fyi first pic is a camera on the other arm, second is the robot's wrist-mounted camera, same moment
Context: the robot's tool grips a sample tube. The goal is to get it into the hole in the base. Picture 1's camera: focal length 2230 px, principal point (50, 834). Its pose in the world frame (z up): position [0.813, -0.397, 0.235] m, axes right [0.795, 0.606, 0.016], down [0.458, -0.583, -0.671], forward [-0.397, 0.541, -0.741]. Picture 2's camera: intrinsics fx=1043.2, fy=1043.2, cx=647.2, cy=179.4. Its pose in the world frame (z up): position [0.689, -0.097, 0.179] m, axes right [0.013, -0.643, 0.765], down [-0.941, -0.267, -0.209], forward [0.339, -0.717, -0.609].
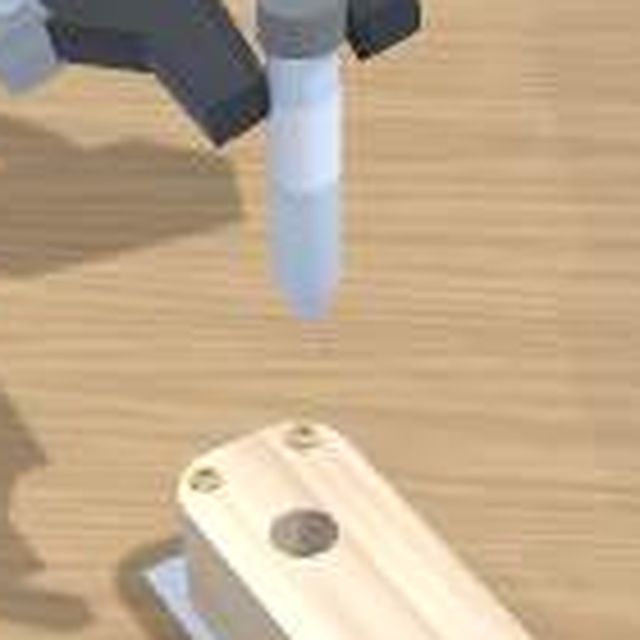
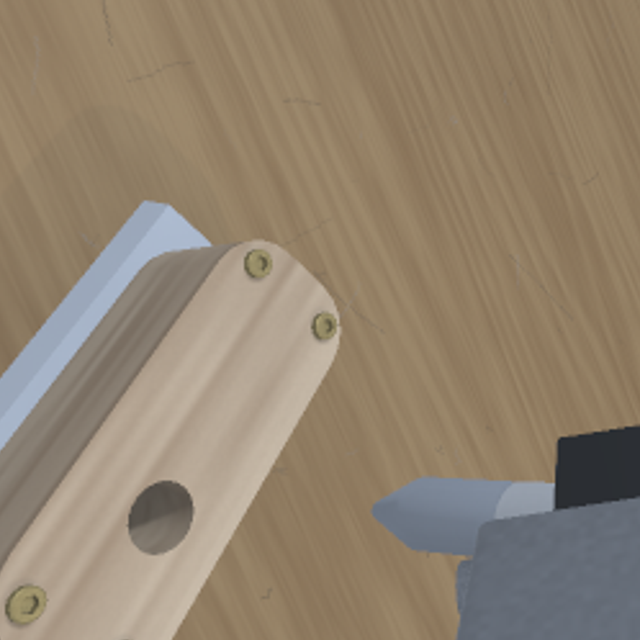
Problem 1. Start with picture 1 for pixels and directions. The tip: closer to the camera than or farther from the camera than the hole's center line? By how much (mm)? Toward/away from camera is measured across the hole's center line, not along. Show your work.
Picture 1: tip at (308, 319), hole at (303, 533)
Picture 2: tip at (378, 509), hole at (161, 517)
Let g be the gap along the axis, d the offset away from picture 1's camera, and s the offset to the right in picture 1
s ≈ 1.6 mm
In picture 1 it looks 27.6 mm out along the axis: 0.72 g + 0.7 d = 27.6
In picture 2 it looks 24.5 mm out along the axis: 0.55 g - 0.66 d - 0.51 s = 24.5
Solving: g = 41.8 mm, d = -3.5 mm
=> 3.5 mm closer
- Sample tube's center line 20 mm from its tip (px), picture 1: (305, 190)
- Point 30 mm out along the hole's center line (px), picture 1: (298, 373)
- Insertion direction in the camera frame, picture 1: [0.11, 0.62, 0.78]
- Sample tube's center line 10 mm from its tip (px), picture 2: (436, 514)
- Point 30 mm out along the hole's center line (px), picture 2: (299, 531)
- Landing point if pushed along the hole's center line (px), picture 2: (178, 494)
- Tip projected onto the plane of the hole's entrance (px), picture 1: (314, 549)
